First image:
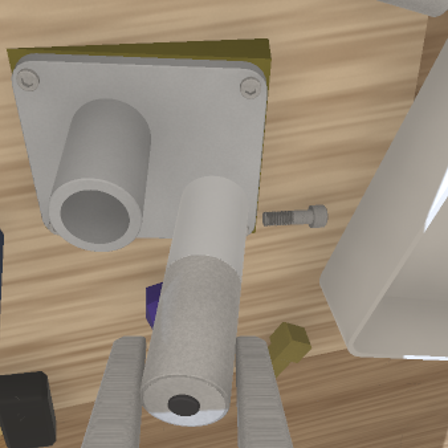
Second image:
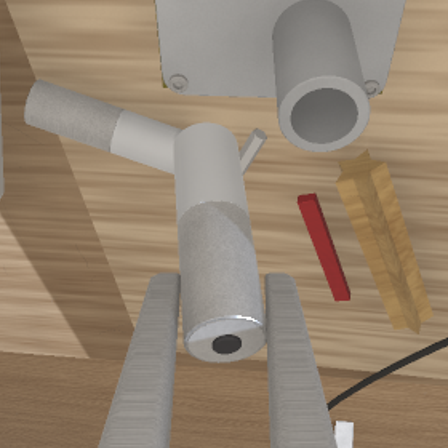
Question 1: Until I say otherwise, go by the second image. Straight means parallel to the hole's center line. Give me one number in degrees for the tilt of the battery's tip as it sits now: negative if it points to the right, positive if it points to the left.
+6°

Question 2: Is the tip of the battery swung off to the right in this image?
No.

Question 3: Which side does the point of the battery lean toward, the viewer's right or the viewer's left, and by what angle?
The viewer's left, 6°

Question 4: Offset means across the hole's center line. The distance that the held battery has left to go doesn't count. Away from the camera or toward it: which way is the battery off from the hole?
away

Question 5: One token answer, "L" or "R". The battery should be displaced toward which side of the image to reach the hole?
R
